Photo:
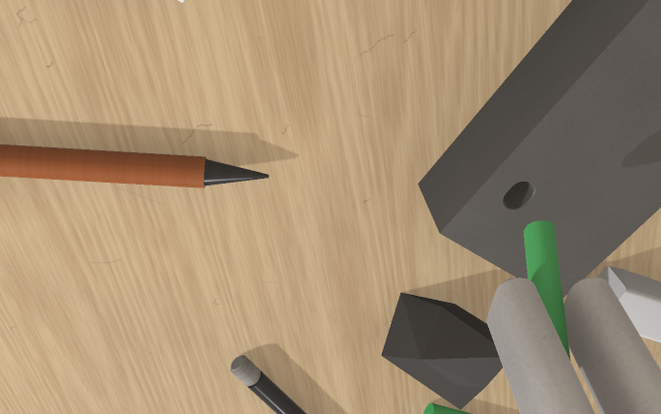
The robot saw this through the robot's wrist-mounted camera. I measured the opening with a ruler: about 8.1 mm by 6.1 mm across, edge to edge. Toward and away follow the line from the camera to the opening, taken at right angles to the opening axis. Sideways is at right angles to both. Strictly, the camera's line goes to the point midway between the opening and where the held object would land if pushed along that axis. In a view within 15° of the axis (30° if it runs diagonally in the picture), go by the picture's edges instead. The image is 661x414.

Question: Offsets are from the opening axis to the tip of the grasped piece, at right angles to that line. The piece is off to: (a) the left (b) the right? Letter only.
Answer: a

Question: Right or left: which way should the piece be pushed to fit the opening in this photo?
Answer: It should be pushed to the right.

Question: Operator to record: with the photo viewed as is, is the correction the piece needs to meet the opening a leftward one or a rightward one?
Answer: Rightward

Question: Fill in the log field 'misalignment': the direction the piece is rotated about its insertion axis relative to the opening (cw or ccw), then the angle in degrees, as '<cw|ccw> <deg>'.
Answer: ccw 32

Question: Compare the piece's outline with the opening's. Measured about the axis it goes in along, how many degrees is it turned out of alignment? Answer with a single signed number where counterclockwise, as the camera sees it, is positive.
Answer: +32 degrees

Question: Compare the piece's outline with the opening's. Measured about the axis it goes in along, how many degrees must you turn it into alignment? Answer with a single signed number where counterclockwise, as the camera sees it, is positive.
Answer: -32 degrees

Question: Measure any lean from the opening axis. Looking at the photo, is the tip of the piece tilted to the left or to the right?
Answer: To the right.

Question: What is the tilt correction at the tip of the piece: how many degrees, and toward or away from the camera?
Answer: 20° away from the camera
